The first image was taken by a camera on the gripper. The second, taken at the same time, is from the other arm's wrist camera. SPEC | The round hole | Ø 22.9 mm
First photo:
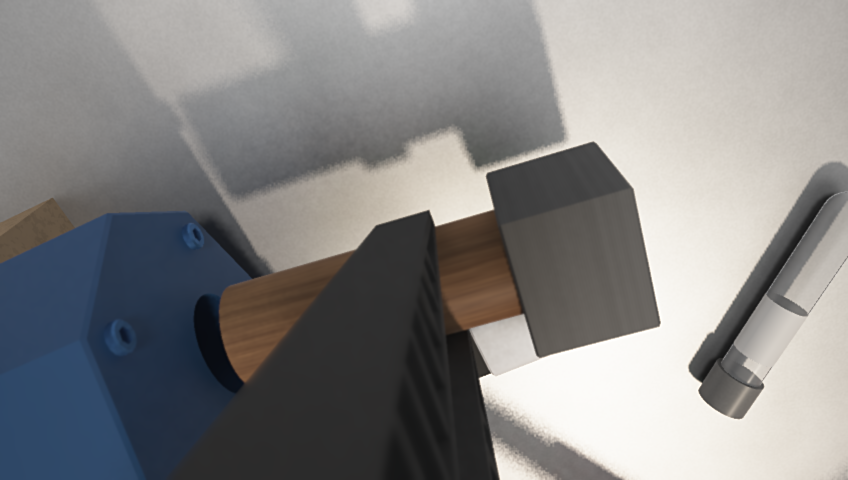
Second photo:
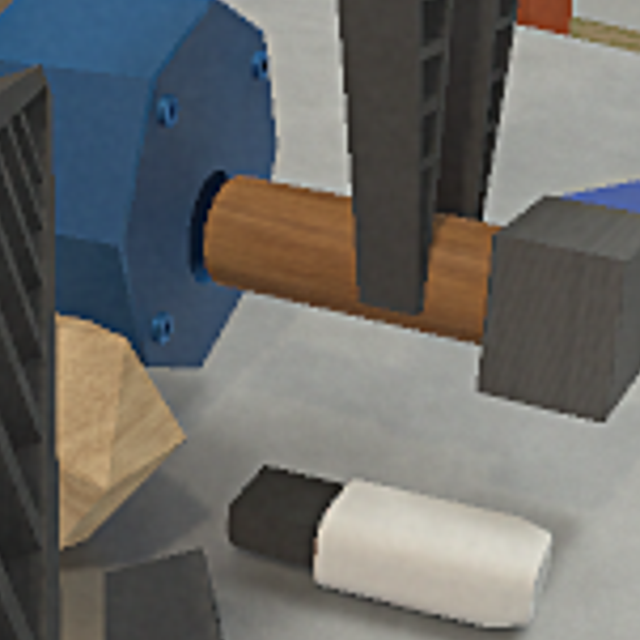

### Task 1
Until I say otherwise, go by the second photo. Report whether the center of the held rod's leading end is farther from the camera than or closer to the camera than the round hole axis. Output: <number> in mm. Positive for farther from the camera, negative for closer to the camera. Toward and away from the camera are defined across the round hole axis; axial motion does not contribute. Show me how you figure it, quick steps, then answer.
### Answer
The second photo: tip at (232, 230), round hole at (211, 227)
The first photo: tip at (244, 335), round hole at (226, 342)
Let g be the gap along the axis, d the offset away from the second photo's camera, and s the offset downward in the second photo
s ≈ 0.0 mm
In the second photo it looks 4.2 mm out along the axis: 0.93 g + 0.36 d = 4.2
In the first photo it looks 0.0 mm across the axis (down is positive): -1.0 d - 0.07 s = 0.0
Solving: g = 4.5 mm, d = 0.0 mm
So: 0.0
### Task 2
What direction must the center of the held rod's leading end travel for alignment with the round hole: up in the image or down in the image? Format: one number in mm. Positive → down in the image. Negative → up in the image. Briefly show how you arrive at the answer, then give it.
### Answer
Tip at (232, 230), round hole at (211, 227)
Gap along the axis ≈ 4.5 mm
Pushed straight in, it lands at (211, 227)
Its miss has a component of 0.1 px up in the image
Scale that way ≈ 5.05 px/mm
Offset = 0.1 / 5.05 = 0.0 mm
So: 0.0
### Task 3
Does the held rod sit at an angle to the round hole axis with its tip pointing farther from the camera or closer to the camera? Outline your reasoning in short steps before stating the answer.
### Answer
If it were straight, the held rod would be seen about 70° from end-on
It's seen about 62° from end-on
Its tail end leans 70 - 62 = 8° closer to the camera, so its tip points farther from the camera
So: farther
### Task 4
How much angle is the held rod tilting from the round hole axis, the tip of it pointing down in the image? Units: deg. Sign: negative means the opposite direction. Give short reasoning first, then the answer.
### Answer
Tip at (232, 230)
50 mm back along its center line: (468, 281)
If it were straight, that would be at (478, 274)
The difference has a component of 7.7 px down in the image
At about 5.46 px/mm, that's 7.7 / 5.46 = 1.4 mm
Its tail end leans asin(1.4 / 50) = 2° that way, so its tip points up in the image
So: -2
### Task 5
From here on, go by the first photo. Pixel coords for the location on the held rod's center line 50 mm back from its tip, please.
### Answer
(470, 272)
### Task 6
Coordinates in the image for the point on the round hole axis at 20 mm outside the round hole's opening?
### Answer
(308, 308)
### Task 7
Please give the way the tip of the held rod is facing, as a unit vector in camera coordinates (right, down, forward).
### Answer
[-0.95, 0.27, 0.12]
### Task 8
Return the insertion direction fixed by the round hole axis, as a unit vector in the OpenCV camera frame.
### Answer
[-0.91, 0.39, 0.16]
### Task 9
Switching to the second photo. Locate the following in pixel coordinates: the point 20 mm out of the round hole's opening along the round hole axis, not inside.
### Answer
(305, 243)
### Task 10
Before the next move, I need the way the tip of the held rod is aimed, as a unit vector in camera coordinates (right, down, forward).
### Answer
[-0.81, -0.20, 0.55]
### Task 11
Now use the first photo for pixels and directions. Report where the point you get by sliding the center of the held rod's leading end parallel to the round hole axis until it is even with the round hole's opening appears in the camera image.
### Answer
(226, 342)
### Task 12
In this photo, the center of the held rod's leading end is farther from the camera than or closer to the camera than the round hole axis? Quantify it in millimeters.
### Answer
0.0 mm
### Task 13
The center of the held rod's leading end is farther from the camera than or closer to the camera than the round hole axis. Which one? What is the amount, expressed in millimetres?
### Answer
0.0 mm
